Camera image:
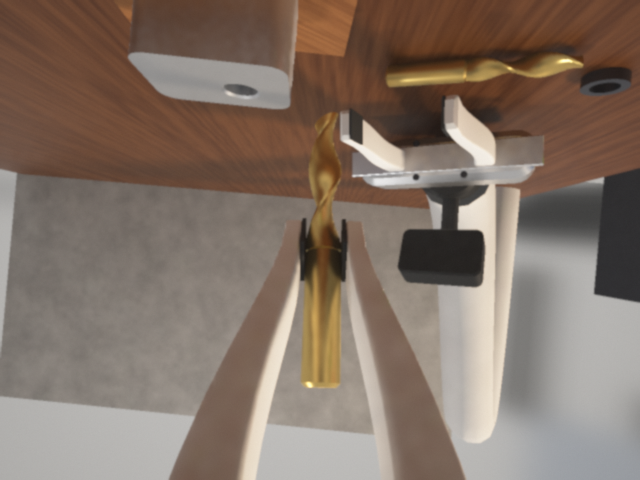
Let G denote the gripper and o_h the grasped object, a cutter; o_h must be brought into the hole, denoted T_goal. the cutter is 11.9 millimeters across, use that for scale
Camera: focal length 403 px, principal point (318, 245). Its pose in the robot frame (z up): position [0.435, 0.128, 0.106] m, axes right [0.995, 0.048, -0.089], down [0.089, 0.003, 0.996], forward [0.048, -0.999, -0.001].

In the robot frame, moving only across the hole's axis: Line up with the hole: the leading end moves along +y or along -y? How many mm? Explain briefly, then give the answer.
Move right ≈ -32.1 mm, along [1.00, -0.06, 0.00]
Move farther from the camera ≈ -3.5 mm, along [-0.06, -1.00, 0.00]
y: -32.1 × -0.06 + -3.5 × -1.0 = 5.4 mm
So: 5.4 mm +y
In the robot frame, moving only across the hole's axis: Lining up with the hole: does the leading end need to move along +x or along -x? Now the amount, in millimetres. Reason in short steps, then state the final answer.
Move right ≈ -32.1 mm, along [1.00, -0.06, 0.00]
Move farther from the camera ≈ -3.5 mm, along [-0.06, -1.00, 0.00]
x: -32.1 × 1.0 + -3.5 × -0.06 = -31.9 mm
So: 31.9 mm -x
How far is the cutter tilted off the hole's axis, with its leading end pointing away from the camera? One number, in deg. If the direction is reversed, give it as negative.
21
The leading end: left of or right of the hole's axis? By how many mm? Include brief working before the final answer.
Leading end at (326, 120), hole at (240, 91)
Gap along the axis ≈ 5.3 mm
Pushed straight in, it lands at (327, 106)
Its miss has a component of 87.8 px right
Scale that way ≈ 2.74 px/mm
Offset = 87.8 / 2.74 = 32.0 mm
So: 32.0 mm right
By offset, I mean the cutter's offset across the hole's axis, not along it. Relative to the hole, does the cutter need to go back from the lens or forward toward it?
Forward toward the lens, 3.5 mm.
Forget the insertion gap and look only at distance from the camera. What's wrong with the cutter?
Too far from the camera.
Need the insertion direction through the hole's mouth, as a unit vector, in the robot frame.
[0.00, 0.00, -1.00]
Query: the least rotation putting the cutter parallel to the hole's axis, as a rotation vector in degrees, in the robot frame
[21, -2, 0]
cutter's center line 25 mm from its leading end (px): (325, 178)
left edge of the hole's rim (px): (223, 89)
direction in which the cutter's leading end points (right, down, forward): [0.03, -0.94, 0.35]
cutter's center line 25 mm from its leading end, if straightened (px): (320, 186)
